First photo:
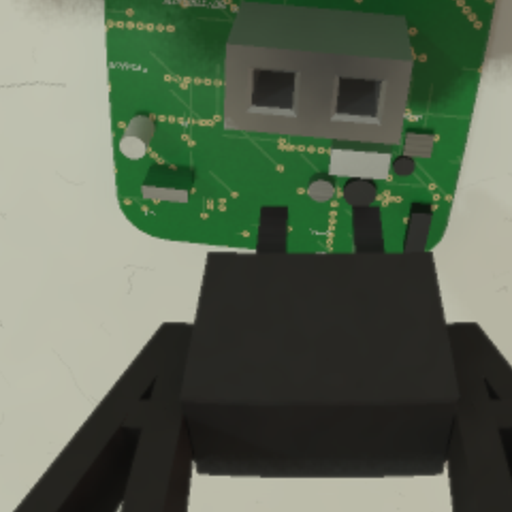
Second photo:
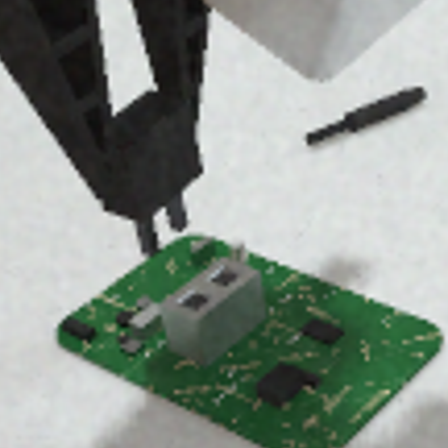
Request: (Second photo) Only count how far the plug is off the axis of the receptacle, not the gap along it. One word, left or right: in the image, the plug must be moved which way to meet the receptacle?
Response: right
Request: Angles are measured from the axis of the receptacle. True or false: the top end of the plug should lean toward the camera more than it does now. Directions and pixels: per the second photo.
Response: False
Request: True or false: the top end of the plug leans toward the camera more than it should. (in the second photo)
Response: True
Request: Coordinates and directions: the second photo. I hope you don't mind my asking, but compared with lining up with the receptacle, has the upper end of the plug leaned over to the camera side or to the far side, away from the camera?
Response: Camera side
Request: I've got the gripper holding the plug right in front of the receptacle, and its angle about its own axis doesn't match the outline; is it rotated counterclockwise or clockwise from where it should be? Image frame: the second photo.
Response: It's rotated 4.9° counterclockwise from where it should be.
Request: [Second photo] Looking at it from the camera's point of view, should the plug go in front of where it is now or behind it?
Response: front
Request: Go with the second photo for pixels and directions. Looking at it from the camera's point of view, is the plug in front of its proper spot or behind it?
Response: behind
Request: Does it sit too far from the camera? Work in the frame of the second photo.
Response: Yes.
